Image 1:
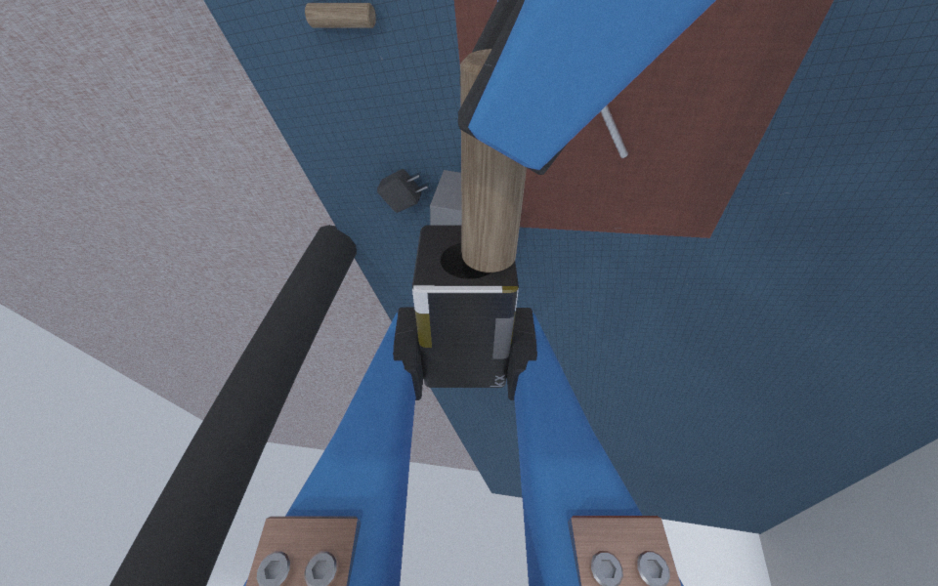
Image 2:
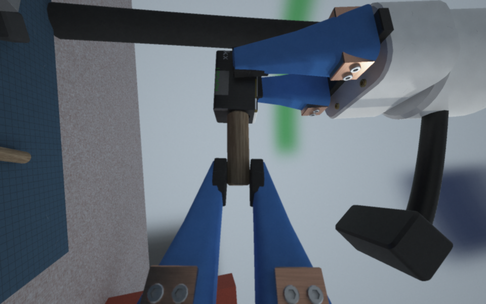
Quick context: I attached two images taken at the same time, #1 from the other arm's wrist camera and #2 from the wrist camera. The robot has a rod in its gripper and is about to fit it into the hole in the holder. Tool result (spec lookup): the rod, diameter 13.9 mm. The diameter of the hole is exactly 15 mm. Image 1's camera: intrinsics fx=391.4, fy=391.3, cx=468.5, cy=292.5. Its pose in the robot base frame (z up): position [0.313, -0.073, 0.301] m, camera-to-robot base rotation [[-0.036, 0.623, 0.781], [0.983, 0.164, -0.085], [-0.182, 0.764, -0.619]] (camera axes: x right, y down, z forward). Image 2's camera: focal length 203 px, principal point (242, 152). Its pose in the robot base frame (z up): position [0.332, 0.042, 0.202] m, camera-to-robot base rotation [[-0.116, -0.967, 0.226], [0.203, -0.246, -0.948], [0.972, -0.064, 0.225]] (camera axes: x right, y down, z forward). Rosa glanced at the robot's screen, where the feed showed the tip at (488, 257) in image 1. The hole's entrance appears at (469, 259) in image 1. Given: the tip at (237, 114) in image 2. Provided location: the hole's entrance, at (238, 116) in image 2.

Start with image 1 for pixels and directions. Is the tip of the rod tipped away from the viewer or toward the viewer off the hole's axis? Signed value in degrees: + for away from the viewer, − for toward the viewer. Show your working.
Tip at (488, 257)
20 mm back along its center line: (492, 188)
If it were straight, that would be at (492, 187)
The difference has a component of 1.6 px toward the viewer
At about 2.22 px/mm, that's 1.6 / 2.22 = 0.7 mm
Its rear end leans asin(0.7 / 20) = 2° that way, so its tip points away from the viewer
Answer: 2
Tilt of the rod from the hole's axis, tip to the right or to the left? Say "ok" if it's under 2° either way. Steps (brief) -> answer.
Tip at (488, 257)
20 mm back along its center line: (492, 188)
If it were straight, that would be at (492, 187)
The difference has a component of 0.1 px to the left
At about 4.48 px/mm, that's 0.1 / 4.48 = 0.0 mm
Its rear end leans asin(0.0 / 20) = 0° that way
Answer: ok
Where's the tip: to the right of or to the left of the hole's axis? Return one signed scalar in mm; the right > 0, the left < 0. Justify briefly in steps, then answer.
Tip at (488, 257), hole at (469, 259)
Gap along the axis ≈ 0.4 mm
Pushed straight in, it lands at (488, 258)
Its miss has a component of 19.3 px to the right
Scale that way ≈ 3.85 px/mm
Offset = 19.3 / 3.85 = 5.0 mm
Answer: 5.0
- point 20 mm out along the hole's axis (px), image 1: (470, 189)
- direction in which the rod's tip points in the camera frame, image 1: [-0.01, 0.70, 0.72]
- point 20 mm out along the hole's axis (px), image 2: (238, 145)
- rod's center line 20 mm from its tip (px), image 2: (238, 143)
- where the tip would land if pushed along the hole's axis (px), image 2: (237, 113)
